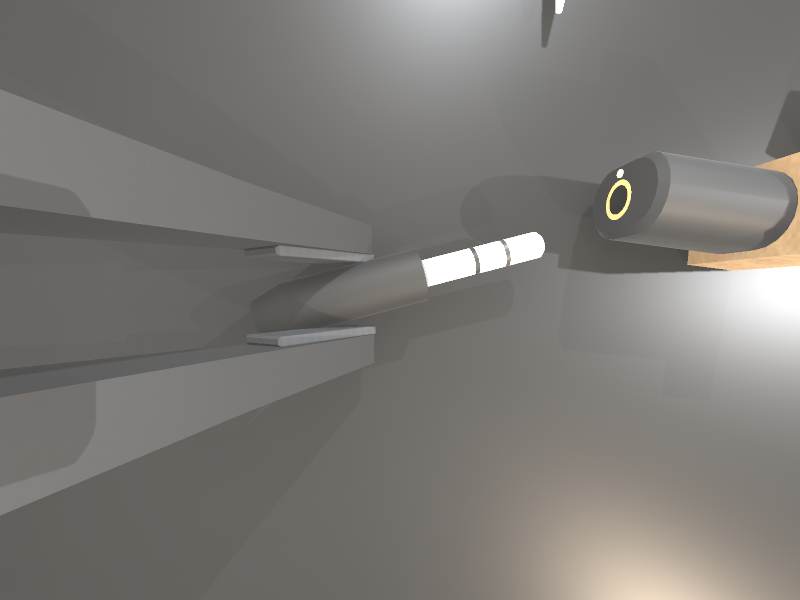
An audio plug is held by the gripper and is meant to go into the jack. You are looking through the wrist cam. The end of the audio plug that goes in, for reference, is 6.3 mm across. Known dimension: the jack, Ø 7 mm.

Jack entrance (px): (618, 200)
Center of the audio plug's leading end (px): (540, 243)
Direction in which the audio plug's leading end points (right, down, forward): [0.96, -0.25, 0.09]
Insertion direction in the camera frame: [0.99, 0.11, 0.13]

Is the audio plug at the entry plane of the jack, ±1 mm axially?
No
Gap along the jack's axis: 17 mm
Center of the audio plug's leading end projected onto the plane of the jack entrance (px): (604, 252)
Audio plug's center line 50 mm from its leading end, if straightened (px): (330, 216)

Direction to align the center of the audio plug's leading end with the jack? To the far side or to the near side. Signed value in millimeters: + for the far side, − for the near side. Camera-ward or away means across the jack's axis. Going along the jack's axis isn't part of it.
0

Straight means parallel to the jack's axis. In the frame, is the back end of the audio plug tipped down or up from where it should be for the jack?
down

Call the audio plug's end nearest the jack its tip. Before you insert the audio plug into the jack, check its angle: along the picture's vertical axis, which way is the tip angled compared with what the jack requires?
Up
